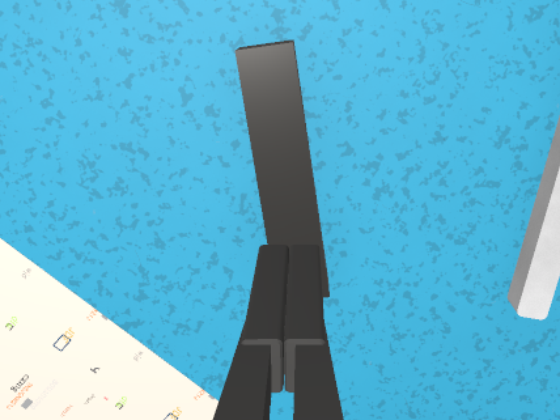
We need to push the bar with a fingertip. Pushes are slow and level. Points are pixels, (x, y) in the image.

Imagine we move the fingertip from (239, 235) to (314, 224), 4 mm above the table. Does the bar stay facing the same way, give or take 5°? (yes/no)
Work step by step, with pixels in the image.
In the image, it goes mostly right.
The center of mass is at (285, 173).
The push's line passes below the center of mass.
Pushing right, below the center of mass, turns it counterclockwise.
Answer: no
